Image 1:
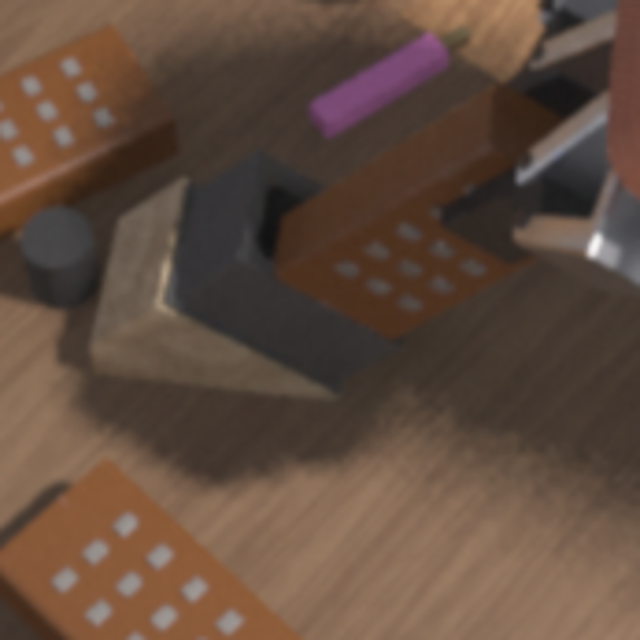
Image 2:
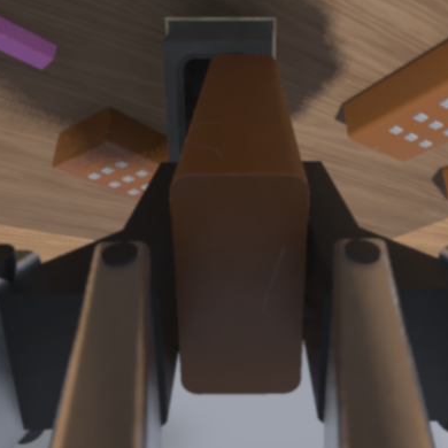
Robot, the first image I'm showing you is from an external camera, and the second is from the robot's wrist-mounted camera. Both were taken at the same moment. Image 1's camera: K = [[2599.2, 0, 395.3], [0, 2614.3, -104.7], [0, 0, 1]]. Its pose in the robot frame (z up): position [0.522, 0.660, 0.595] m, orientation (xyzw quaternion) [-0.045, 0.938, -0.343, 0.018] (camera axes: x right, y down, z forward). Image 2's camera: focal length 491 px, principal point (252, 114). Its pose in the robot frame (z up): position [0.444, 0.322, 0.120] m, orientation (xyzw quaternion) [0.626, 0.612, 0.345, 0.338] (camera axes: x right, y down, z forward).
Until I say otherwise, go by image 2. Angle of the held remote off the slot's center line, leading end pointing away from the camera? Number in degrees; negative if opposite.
0
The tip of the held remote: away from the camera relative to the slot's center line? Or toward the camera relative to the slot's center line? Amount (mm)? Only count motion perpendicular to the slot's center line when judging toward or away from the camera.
Toward, 3 mm
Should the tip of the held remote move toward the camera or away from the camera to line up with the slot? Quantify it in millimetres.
Away, 3 mm
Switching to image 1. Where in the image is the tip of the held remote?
(340, 277)
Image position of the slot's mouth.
(331, 248)
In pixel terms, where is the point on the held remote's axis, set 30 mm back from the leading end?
(416, 232)
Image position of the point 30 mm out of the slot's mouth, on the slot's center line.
(407, 204)
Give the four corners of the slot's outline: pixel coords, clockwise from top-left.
(273, 177), (399, 247), (389, 318), (260, 248)
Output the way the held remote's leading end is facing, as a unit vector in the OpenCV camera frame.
[-0.63, 0.45, 0.64]
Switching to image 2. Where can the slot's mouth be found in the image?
(219, 125)
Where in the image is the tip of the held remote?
(243, 117)
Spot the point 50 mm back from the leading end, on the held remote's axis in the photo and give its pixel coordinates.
(242, 195)
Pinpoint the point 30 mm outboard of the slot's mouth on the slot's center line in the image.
(214, 165)
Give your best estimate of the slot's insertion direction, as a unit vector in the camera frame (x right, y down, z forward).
[-0.02, -0.32, 0.95]
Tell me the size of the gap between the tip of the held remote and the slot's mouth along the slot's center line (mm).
1 mm
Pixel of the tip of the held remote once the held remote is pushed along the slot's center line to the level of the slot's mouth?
(243, 116)
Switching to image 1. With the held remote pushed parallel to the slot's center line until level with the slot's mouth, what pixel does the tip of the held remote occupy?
(336, 279)
